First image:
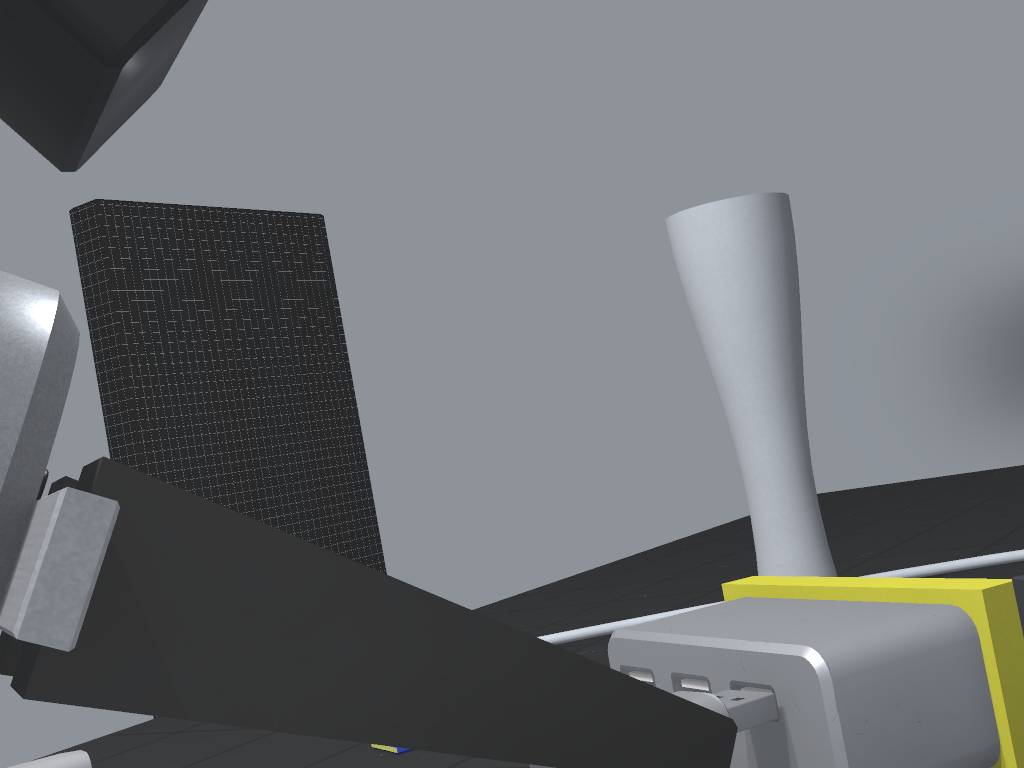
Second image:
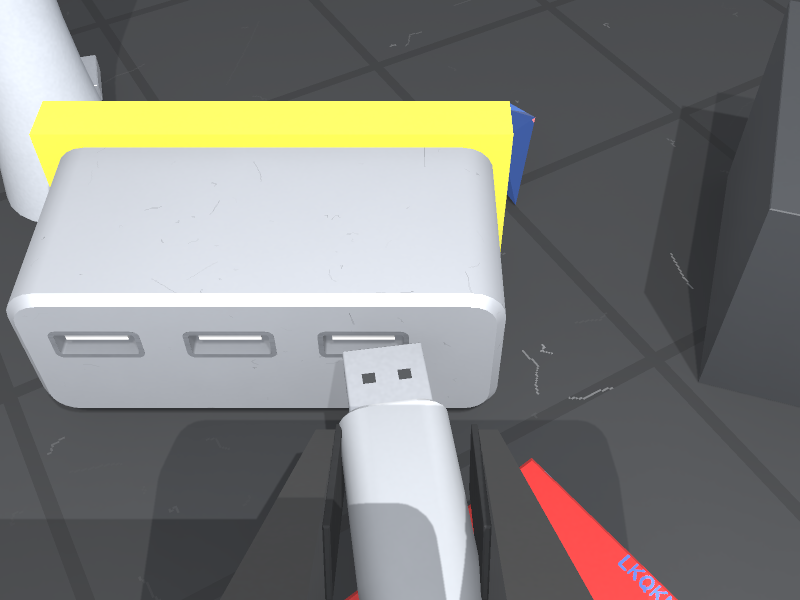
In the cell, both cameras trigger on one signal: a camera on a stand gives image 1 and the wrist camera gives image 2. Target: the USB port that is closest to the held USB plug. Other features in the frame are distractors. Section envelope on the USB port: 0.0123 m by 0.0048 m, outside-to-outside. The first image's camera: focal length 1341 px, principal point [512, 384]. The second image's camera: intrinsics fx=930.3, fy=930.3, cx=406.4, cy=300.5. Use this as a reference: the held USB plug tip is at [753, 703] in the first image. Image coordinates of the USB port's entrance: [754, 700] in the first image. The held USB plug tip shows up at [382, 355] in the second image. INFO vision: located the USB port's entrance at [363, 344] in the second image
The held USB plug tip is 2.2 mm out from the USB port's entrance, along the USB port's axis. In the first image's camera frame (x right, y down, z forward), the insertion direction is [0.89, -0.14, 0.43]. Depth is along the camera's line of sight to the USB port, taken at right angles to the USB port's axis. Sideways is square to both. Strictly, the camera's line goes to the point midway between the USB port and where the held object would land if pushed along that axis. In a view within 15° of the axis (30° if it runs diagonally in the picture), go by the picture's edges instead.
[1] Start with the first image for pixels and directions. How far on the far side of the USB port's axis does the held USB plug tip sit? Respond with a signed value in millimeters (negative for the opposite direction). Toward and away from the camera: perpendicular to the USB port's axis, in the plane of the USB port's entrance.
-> -2.9

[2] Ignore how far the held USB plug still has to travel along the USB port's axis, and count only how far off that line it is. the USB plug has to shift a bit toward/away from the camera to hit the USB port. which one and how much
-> away, 2.9 mm

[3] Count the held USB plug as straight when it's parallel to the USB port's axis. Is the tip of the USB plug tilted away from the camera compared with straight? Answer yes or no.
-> yes
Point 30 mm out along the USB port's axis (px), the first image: [608, 743]
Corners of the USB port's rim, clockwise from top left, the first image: [732, 684], [772, 690], [777, 717], [737, 710]
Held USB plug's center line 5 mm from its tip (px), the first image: [732, 710]
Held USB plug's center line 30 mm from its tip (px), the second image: [412, 533]
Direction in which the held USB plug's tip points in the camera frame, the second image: [-0.15, -0.74, 0.66]
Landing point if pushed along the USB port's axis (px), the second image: [382, 343]
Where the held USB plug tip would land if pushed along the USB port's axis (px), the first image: [763, 700]

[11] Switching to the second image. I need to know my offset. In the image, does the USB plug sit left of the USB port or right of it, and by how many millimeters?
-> Right of it, 2.9 mm

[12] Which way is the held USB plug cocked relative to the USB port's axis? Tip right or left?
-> Left
